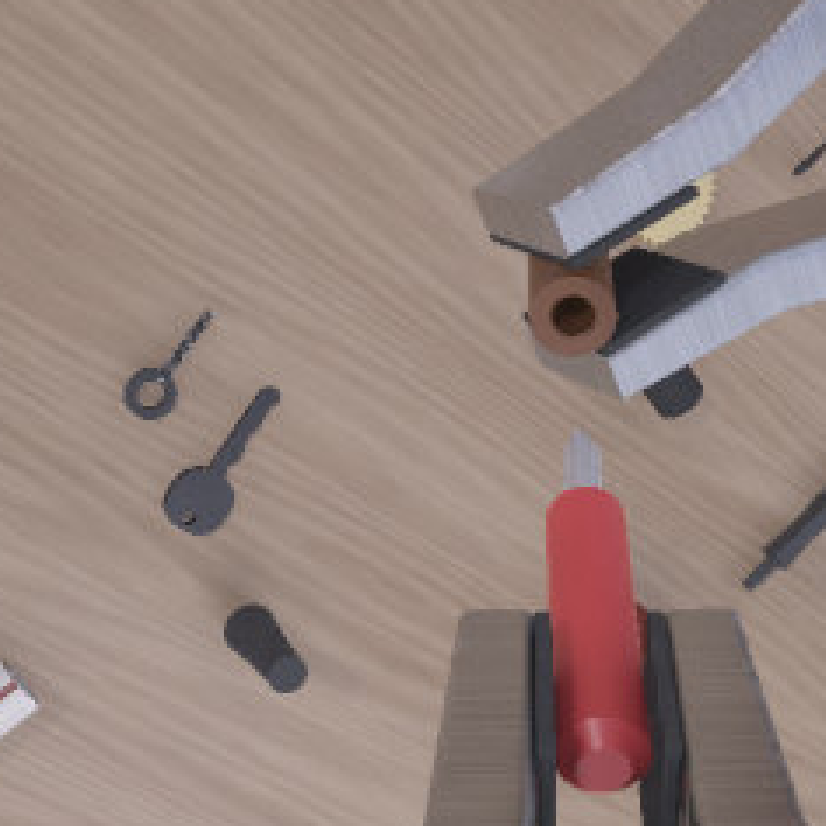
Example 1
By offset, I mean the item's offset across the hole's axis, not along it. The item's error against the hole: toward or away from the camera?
Away
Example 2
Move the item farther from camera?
No
